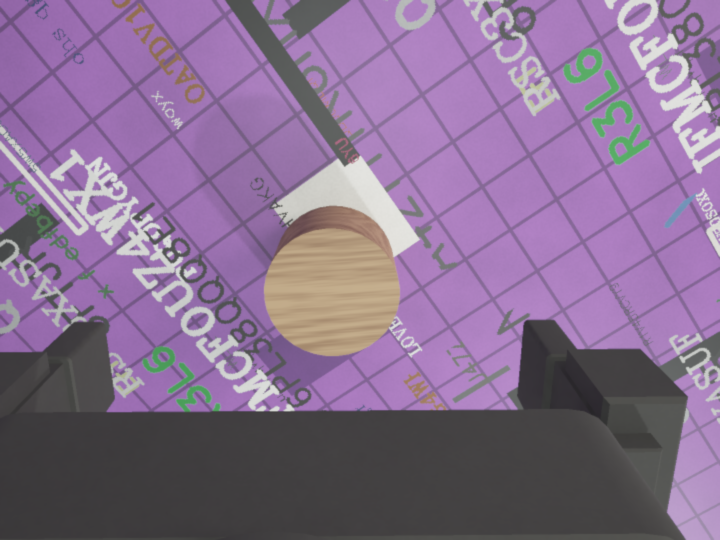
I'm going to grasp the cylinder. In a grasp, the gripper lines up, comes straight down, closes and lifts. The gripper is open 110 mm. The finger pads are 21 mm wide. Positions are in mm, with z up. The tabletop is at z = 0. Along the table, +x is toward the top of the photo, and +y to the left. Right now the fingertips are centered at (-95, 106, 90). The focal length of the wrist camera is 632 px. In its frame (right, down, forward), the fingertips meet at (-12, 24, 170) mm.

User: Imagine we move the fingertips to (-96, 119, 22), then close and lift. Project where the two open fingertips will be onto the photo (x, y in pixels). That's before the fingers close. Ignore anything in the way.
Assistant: (141, 283) and (437, 282)

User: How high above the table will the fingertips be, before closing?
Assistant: 22 mm

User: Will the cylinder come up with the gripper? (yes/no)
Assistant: yes
